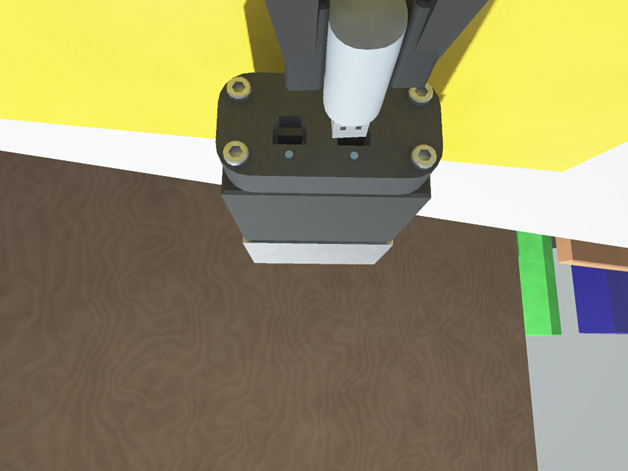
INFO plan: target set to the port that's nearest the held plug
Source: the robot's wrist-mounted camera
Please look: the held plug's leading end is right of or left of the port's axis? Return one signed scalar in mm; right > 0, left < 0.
-2

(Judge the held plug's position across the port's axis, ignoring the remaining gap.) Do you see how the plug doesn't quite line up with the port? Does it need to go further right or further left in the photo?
It needs to go further right.
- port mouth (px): (353, 131)
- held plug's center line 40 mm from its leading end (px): (367, 17)

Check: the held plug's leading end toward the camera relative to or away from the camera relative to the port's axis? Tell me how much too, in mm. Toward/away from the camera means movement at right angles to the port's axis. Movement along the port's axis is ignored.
toward, 2 mm

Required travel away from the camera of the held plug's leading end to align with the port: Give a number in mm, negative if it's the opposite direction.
2

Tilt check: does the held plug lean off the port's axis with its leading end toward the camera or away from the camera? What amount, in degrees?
away, 3°

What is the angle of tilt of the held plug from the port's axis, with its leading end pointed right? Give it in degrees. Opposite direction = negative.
1
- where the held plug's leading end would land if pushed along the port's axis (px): (345, 136)
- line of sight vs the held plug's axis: 24°
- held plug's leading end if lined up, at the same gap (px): (357, 117)
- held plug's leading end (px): (348, 123)
